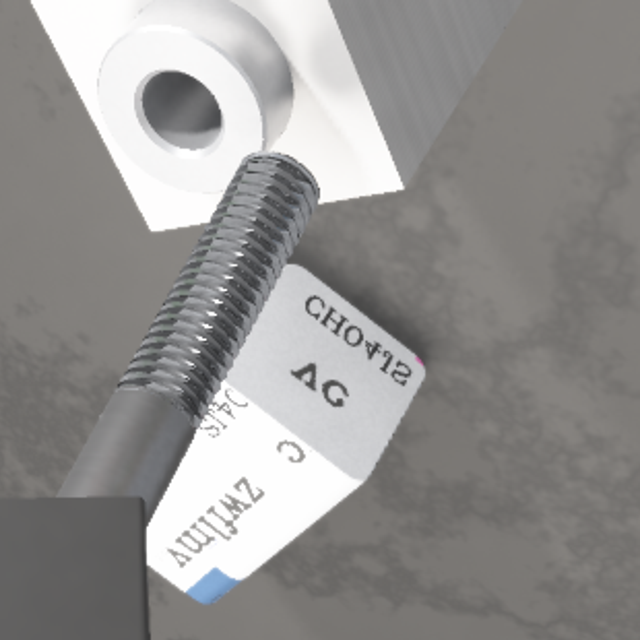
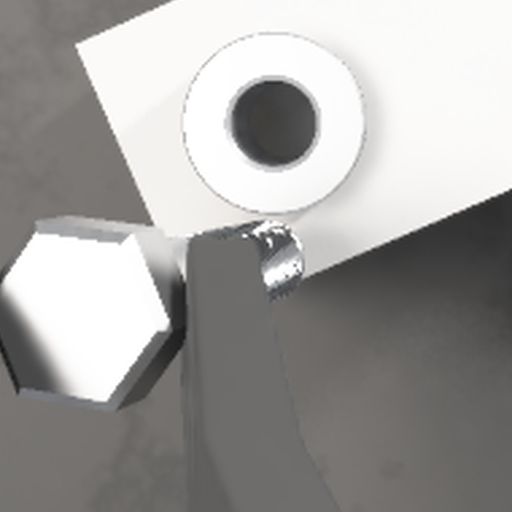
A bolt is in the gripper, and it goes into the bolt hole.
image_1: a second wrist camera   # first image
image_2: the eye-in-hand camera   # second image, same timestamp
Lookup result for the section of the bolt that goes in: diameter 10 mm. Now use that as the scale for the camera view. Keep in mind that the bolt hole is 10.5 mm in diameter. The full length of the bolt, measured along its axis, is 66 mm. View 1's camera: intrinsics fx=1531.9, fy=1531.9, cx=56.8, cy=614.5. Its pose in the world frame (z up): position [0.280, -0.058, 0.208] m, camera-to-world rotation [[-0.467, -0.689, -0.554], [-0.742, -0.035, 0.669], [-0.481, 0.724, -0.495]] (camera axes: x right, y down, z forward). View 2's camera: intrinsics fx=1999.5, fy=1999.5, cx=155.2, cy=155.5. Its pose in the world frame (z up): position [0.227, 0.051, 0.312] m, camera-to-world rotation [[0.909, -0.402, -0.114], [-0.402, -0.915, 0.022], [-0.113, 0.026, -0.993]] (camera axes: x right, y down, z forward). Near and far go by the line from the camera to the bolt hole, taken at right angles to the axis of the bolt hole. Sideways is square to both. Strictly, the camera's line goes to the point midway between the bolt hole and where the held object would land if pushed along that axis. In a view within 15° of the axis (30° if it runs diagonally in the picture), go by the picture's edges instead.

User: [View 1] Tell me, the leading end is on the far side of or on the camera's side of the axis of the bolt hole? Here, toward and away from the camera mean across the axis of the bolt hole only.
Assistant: Camera's side
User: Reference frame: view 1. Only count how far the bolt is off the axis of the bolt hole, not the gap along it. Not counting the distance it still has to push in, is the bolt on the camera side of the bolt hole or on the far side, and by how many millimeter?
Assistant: On the camera side, 8 mm.
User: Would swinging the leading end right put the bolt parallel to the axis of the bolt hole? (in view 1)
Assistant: Yes
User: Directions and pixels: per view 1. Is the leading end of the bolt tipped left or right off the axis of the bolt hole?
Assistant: Left
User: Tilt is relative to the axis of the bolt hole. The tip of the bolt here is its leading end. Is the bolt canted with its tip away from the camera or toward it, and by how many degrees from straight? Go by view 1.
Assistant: Tip toward the camera, 10°
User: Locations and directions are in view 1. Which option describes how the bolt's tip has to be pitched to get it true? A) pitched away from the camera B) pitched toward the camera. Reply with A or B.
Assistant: A
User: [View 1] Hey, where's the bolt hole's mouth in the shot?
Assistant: [179, 114]
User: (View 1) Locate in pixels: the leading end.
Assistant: [280, 180]
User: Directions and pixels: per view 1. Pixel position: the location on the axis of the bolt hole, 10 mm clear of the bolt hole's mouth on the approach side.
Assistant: [140, 164]
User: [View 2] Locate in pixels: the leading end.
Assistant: [265, 261]
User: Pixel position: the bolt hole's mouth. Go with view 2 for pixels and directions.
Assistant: [273, 123]
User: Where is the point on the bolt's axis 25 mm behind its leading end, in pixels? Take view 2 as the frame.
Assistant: [205, 278]
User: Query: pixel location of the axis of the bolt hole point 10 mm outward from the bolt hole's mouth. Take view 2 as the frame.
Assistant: [268, 124]
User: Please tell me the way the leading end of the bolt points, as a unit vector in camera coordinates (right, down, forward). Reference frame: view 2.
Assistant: [0.31, -0.02, 0.95]
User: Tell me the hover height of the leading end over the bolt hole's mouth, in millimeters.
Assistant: 7
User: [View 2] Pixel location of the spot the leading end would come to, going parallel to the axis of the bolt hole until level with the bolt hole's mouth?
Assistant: [269, 256]
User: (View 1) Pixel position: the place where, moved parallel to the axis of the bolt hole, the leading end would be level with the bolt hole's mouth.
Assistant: [306, 144]
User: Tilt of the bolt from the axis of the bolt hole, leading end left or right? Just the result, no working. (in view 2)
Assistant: Right
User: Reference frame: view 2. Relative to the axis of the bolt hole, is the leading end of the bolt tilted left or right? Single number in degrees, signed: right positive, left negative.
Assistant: 12
